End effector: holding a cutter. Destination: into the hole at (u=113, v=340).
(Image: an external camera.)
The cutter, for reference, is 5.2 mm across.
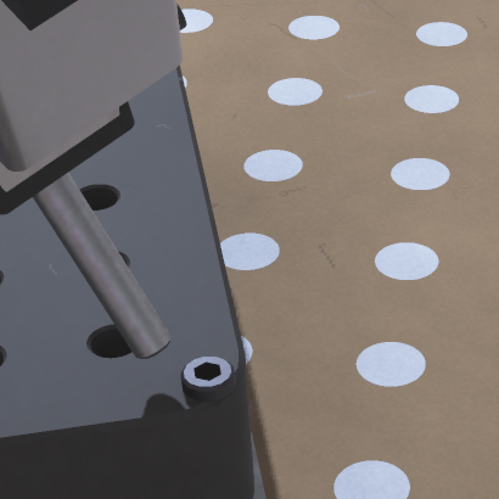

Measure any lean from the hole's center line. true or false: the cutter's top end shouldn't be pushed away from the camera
true
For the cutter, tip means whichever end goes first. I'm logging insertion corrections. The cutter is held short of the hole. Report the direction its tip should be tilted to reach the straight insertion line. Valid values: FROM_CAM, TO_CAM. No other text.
FROM_CAM
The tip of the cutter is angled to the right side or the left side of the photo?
It is angled to the right side.
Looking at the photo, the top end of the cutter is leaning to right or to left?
left
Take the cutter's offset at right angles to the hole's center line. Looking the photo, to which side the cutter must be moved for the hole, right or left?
Left
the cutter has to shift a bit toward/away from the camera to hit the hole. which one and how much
away, 8.4 mm
